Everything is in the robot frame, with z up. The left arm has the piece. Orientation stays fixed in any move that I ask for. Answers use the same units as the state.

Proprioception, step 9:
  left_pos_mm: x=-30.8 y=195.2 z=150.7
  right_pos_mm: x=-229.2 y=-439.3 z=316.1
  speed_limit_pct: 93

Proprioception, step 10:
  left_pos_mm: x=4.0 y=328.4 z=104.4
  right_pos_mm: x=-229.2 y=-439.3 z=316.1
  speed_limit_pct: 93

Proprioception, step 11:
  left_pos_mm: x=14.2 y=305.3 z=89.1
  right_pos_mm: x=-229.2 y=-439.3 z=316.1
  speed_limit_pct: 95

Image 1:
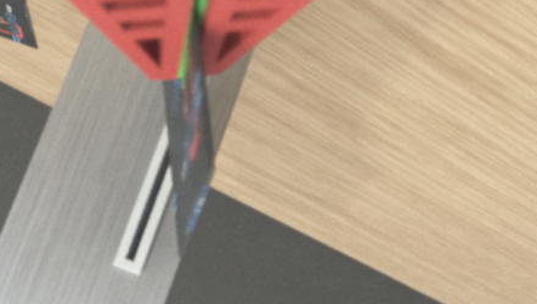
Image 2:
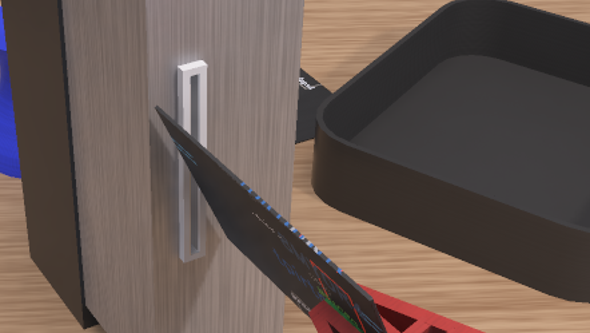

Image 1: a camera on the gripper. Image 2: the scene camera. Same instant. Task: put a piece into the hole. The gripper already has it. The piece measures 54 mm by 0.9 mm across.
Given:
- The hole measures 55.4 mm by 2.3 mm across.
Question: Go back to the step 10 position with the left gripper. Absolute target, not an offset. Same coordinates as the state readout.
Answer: x=4.0 y=328.4 z=104.4
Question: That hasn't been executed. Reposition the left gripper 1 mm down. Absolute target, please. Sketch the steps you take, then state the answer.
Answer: Now at x=14.2 y=305.3 z=89.1
Move by x=0.0 y=0.0 z=-1.0
x: 14.2 + 0.0 = 14.2
y: 305.3 + 0.0 = 305.3
z: 89.1 - 1.0 = 88.1
So: x=14.2 y=305.3 z=88.1
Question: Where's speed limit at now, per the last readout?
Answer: 95%
